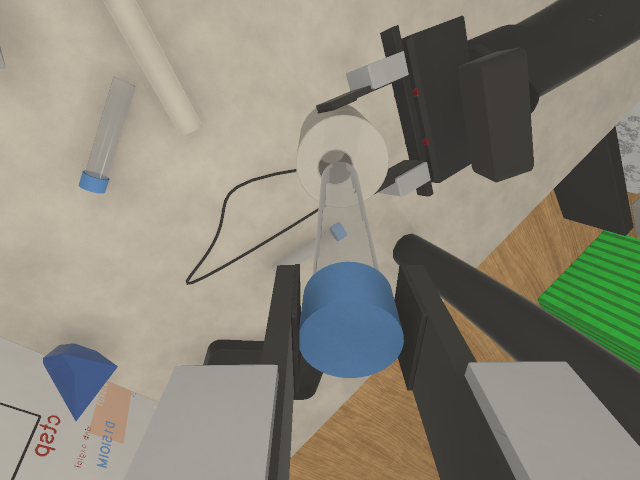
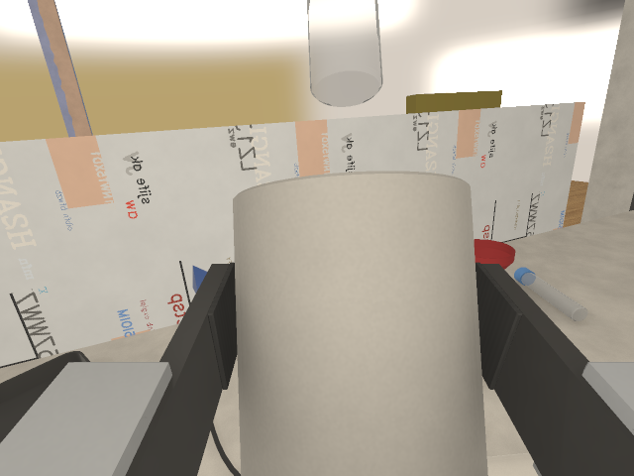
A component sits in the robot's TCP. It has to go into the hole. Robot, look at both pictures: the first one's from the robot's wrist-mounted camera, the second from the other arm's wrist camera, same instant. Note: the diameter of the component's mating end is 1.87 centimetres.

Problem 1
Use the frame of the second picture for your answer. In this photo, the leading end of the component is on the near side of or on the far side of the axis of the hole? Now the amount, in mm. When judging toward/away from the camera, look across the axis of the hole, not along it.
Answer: 0.5 mm to the near side
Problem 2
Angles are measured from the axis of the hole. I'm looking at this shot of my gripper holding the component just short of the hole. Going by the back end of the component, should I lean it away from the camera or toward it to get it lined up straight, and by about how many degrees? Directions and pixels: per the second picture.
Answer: Toward the camera, 3.3°
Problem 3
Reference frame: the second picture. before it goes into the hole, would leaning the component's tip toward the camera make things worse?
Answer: yes
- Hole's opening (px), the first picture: [335, 167]
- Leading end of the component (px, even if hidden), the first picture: [339, 179]
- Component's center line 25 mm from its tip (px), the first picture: [340, 197]
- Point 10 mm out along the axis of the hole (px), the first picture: [336, 172]
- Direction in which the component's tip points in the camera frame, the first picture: [0.03, -0.48, 0.88]
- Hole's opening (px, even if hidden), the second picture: [344, 201]
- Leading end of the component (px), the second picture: [346, 90]
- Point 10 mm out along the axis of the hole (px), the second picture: [342, 162]
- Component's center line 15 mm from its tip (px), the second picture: [343, 36]
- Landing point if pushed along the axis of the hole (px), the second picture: [351, 200]
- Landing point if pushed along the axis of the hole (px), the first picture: [335, 164]
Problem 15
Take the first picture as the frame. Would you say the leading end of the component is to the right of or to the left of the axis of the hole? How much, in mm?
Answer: 0.6 mm right
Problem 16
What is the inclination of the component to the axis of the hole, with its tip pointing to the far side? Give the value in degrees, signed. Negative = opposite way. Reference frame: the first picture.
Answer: -0.2
